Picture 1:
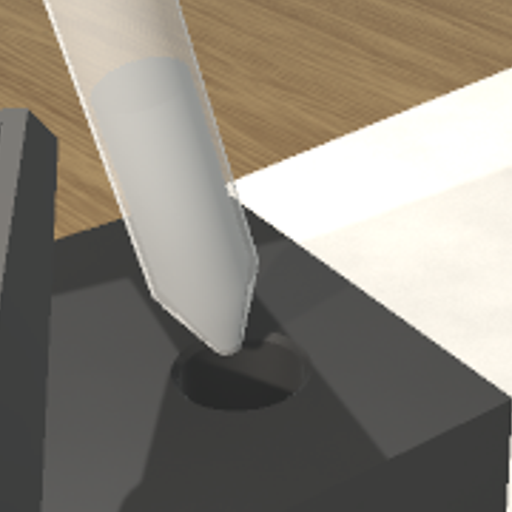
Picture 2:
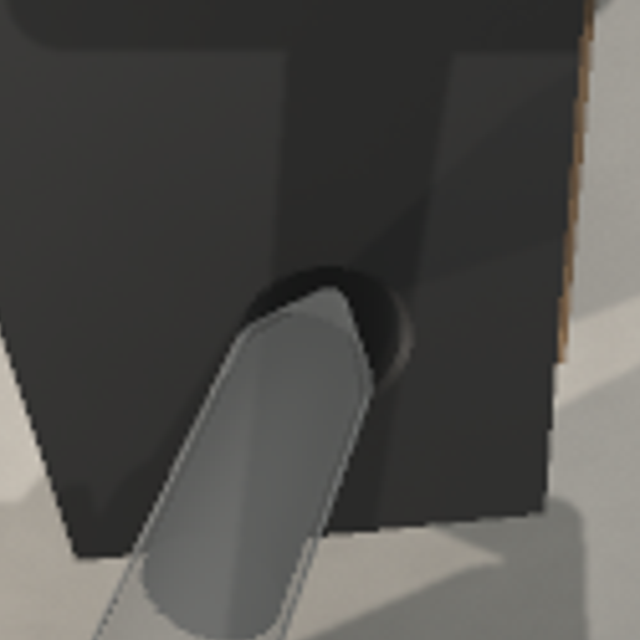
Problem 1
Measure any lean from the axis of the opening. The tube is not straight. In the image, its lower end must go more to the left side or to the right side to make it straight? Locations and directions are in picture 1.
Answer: left
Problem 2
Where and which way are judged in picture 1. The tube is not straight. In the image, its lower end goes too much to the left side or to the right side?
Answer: right
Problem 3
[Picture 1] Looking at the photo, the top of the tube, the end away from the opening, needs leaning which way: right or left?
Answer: right
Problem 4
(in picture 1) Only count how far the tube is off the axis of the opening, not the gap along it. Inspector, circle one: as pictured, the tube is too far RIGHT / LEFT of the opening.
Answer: Left
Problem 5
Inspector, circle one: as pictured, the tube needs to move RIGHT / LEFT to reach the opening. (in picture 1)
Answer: Right
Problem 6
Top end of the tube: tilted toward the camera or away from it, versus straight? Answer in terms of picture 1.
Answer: Toward
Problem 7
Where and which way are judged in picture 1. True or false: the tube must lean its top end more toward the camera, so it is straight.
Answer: False
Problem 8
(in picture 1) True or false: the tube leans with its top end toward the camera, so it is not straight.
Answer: True
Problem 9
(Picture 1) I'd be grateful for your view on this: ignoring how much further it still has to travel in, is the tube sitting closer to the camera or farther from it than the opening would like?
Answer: farther
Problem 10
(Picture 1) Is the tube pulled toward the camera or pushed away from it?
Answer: pushed
